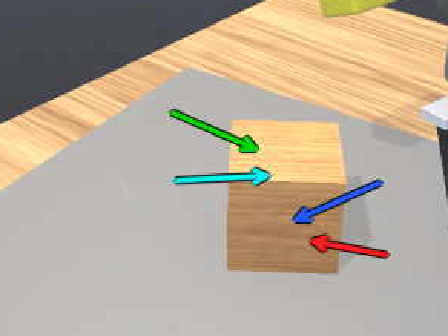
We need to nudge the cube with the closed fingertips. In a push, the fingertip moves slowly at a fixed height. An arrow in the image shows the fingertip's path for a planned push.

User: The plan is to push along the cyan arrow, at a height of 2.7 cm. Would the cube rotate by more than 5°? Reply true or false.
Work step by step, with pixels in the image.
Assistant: The push goes from (176, 180) to (266, 175).
In the image, it goes mostly right.
The center of mass is at (283, 195).
The push's line passes above the center of mass.
Pushing right, above the center of mass, turns it clockwise.
Answer: true
